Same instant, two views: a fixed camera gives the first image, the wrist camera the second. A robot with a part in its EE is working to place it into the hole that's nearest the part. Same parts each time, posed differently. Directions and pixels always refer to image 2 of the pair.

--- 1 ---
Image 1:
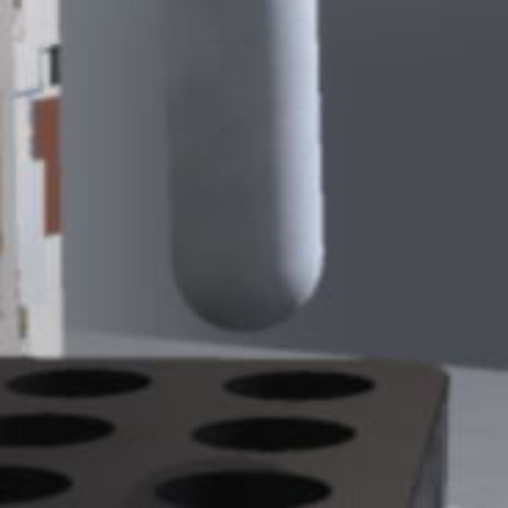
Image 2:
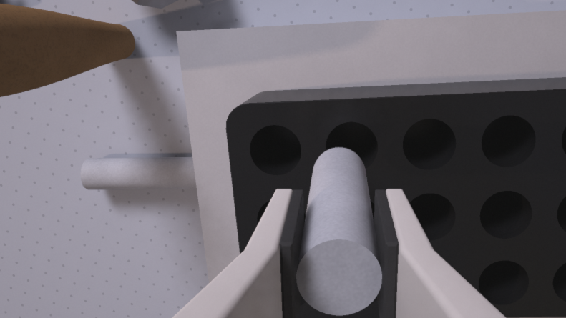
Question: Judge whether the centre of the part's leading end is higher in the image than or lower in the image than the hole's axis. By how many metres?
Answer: 0.0034 m lower

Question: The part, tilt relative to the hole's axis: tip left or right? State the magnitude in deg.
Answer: 3° left

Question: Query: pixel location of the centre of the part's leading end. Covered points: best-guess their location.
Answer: (339, 165)

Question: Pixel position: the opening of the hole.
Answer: (351, 147)

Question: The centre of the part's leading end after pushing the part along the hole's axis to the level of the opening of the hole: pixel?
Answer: (340, 156)

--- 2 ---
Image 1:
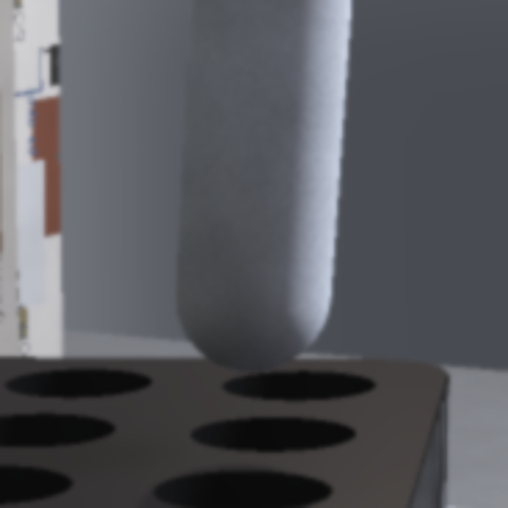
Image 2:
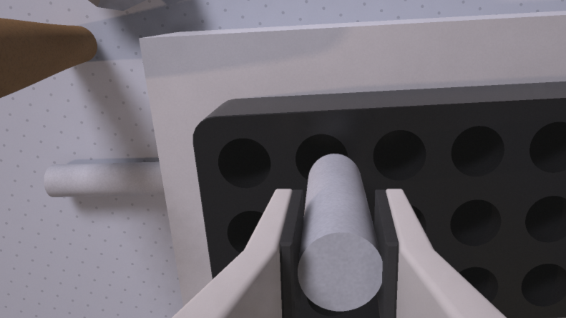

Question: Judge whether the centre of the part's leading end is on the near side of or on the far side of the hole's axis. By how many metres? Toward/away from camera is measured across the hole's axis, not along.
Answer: 0.0017 m to the far side

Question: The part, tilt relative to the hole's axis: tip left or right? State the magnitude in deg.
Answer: 1° left

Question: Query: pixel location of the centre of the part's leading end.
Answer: (334, 173)

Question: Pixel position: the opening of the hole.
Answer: (321, 159)

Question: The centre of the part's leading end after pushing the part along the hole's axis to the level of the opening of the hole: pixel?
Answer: (334, 165)

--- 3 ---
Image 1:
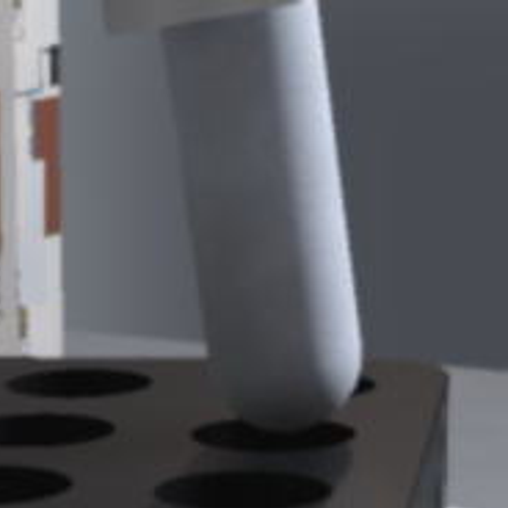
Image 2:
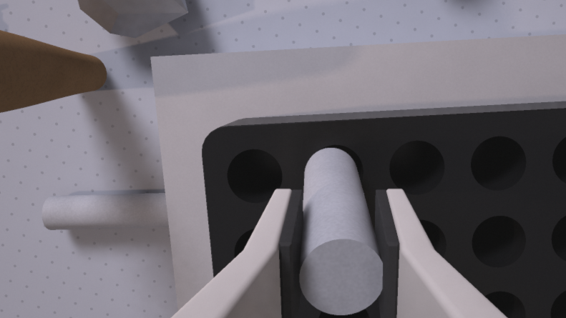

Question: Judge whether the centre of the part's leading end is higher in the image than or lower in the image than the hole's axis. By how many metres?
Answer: 0.0021 m higher

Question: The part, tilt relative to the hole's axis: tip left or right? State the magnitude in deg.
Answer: 3° left

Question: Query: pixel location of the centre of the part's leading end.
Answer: (330, 166)

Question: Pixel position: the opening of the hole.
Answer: (335, 172)

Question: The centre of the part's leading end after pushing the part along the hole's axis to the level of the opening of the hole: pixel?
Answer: (330, 166)
